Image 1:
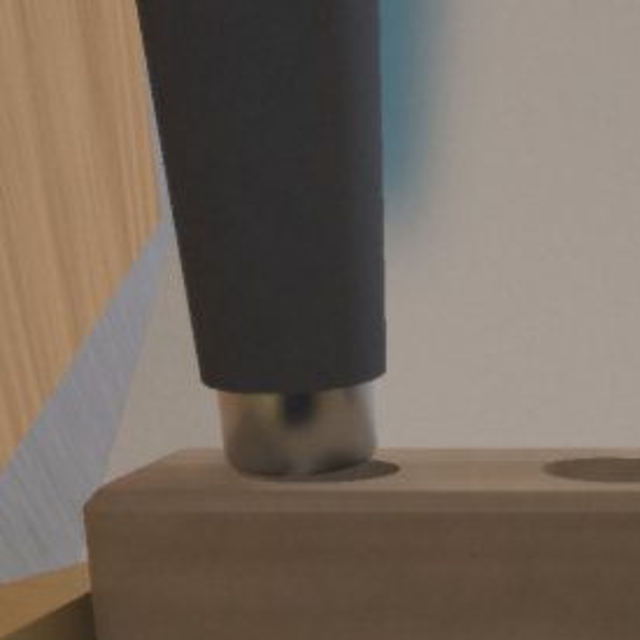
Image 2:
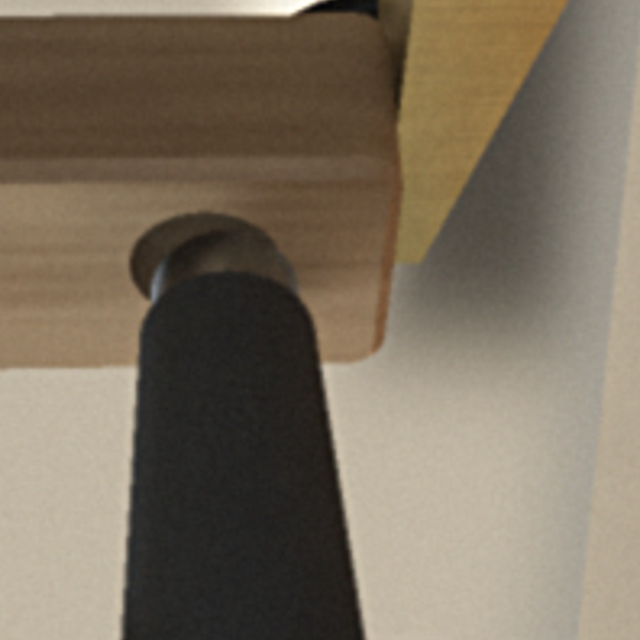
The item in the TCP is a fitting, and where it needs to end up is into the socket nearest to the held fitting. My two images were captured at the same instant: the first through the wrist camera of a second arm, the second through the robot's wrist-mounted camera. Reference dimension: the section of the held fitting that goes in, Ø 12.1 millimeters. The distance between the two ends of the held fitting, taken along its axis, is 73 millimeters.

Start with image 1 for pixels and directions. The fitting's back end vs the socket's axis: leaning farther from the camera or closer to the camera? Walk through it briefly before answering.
If it were straight, the fitting would be seen about 82° from end-on
It's seen about 74° from end-on
Its back end leans 82 - 74 = 8° closer to the camera, so its tip points farther from the camera
Answer: closer
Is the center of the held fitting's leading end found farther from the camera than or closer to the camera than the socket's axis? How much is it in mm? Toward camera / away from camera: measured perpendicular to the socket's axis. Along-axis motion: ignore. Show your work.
Image 1: tip at x=302, y=454, socket at x=320, y=469
Image 2: tip at x=225, y=287, socket at x=206, y=268
Let g be the gap along the axis, d the offset away from image 1's camera, and s the offset to the right in image 1
s ≈ -1.3 mm
In image 1 it looks 1.2 mm out along the axis: 0.99 g + 0.16 d = 1.2
In image 2 it looks 1.5 mm out along the axis: 0.74 g + 0.66 d + 0.13 s = 1.5
Solving: g = 1.0 mm, d = 1.4 mm
Answer: farther, 1.4 mm
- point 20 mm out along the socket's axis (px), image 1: x=309, y=200
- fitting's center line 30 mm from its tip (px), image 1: x=262, y=27
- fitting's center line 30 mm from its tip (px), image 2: x=239, y=571
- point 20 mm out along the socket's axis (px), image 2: x=208, y=470
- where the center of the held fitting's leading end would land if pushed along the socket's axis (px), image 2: x=225, y=278
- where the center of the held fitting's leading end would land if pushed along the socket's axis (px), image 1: x=303, y=467
